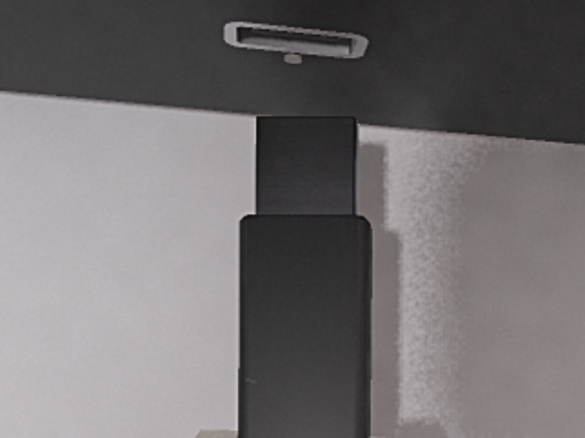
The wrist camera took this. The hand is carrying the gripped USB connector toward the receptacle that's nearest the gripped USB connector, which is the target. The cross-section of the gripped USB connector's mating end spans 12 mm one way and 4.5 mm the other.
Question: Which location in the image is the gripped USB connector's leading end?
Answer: (308, 121)
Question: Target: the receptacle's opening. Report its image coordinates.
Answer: (296, 40)
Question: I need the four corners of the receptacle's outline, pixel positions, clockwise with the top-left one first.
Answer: (236, 25), (358, 38), (352, 54), (235, 42)
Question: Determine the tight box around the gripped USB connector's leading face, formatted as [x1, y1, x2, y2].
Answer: [255, 115, 359, 127]
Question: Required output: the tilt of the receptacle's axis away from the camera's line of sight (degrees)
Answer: 72
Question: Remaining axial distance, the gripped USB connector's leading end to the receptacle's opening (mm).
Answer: 5 mm
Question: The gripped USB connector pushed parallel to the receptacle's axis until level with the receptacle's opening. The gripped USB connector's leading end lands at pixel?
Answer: (309, 80)
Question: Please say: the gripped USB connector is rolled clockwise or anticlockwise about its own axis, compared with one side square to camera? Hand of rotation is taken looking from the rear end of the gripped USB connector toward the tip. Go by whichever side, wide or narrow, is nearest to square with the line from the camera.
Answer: Anticlockwise
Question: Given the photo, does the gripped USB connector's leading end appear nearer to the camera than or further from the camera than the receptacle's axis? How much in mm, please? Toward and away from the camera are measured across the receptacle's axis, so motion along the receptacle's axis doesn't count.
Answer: 14 mm further
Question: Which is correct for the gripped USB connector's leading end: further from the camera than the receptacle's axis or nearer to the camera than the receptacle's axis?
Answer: Further
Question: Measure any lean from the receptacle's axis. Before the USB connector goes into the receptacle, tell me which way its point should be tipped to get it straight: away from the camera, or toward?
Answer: Toward
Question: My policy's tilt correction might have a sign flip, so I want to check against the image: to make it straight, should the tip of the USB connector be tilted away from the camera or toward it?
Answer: The tip should be tilted toward the camera.
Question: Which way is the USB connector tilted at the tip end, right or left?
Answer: Left
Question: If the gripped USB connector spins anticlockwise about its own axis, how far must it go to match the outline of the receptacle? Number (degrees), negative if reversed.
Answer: -12
